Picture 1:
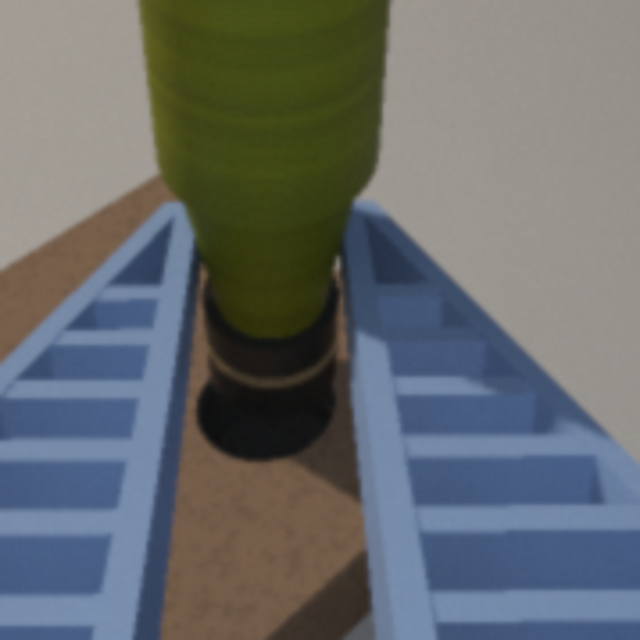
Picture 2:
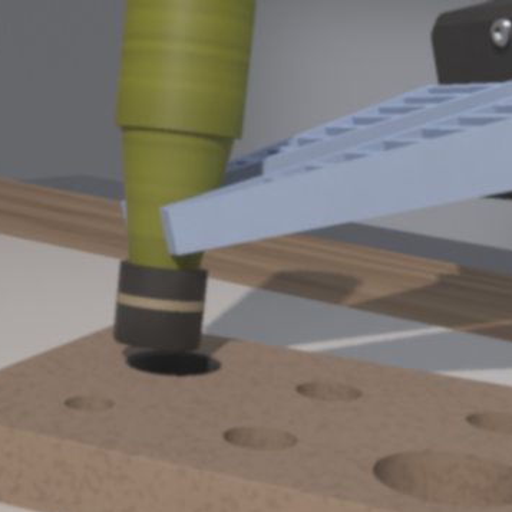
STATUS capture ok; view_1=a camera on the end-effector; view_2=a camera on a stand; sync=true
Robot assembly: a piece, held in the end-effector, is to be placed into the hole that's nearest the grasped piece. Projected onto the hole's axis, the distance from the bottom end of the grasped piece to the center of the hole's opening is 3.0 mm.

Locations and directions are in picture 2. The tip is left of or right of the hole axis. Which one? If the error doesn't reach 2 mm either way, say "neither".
Left
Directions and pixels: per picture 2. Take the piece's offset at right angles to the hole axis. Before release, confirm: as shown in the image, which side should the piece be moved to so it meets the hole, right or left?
Right
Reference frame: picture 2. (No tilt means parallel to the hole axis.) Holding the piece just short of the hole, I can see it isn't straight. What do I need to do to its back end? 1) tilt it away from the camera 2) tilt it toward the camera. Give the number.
2
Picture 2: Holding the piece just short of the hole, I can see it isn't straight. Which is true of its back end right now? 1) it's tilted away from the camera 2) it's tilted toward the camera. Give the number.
1
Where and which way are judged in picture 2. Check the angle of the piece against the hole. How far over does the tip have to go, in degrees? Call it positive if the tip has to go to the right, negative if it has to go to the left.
+3°
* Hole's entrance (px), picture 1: [265, 403]
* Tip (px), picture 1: [272, 366]
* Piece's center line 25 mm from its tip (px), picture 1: [269, 216]
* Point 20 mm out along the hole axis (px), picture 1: [242, 278]
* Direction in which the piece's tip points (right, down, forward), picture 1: [0.01, 0.73, 0.68]
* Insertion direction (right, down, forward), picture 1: [0.11, 0.79, 0.60]
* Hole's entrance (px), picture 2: [173, 362]
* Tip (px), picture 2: [156, 344]
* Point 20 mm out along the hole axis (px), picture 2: [179, 242]
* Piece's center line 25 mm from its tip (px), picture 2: [172, 191]
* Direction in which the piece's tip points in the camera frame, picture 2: [-0.11, 0.99, 0.13]
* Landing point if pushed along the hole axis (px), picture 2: [155, 361]
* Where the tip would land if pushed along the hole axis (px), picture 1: [275, 384]
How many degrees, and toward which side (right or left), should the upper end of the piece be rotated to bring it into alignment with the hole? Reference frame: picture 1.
5° to the left
